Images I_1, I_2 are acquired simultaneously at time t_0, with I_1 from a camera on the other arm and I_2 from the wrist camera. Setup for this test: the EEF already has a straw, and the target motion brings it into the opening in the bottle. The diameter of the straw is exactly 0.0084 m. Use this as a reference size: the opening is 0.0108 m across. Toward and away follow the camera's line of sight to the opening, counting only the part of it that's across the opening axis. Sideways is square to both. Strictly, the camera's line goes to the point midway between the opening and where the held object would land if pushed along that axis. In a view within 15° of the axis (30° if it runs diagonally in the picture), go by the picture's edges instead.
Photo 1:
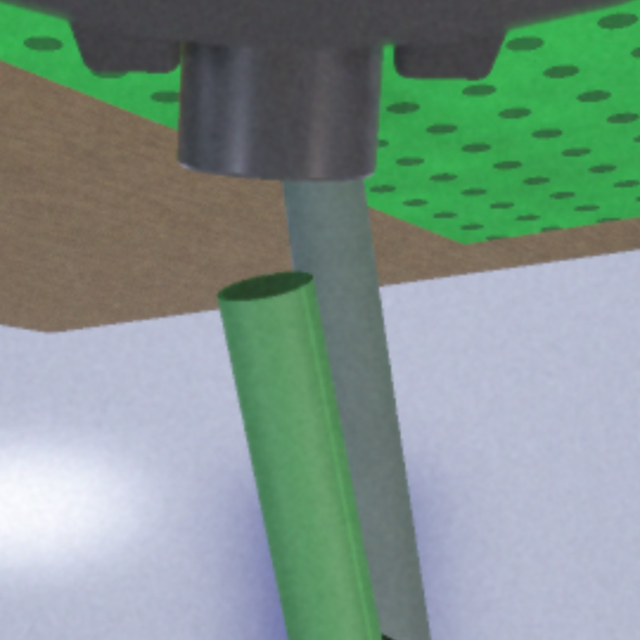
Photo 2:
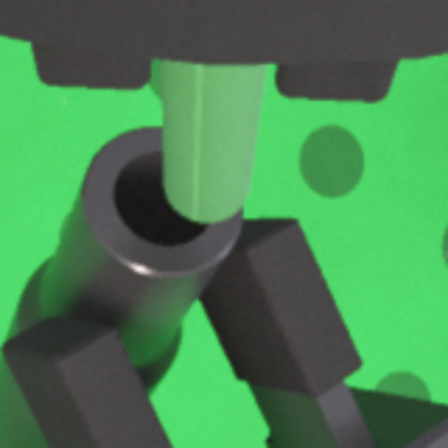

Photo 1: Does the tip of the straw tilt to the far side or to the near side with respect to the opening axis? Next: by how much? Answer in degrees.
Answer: 2.4 degrees to the near side

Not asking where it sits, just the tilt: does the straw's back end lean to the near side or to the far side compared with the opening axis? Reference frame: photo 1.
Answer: far side

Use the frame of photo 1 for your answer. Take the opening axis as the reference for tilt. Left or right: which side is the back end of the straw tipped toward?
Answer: Right

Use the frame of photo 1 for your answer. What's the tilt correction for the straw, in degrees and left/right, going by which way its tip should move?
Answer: 13.8° right

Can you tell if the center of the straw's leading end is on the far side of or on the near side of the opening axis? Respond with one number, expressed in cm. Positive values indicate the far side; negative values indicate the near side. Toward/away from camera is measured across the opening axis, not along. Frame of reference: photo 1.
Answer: -0.3

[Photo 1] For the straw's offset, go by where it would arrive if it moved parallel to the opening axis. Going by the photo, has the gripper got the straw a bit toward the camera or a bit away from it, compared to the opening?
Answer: A bit toward the camera, 3 mm.
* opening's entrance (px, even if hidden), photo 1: (276, 169)
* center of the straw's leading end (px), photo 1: (264, 286)
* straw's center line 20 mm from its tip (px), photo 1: (307, 499)
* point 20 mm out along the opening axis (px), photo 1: (264, 390)
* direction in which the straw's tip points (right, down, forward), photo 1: [-0.19, -0.96, -0.21]
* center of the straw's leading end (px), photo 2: (207, 181)
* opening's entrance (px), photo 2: (164, 198)
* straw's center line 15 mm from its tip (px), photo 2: (210, 123)
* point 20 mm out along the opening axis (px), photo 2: (210, 108)
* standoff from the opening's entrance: 1.0 cm
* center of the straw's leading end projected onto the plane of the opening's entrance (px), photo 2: (184, 221)
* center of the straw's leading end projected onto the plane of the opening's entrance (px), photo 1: (270, 173)
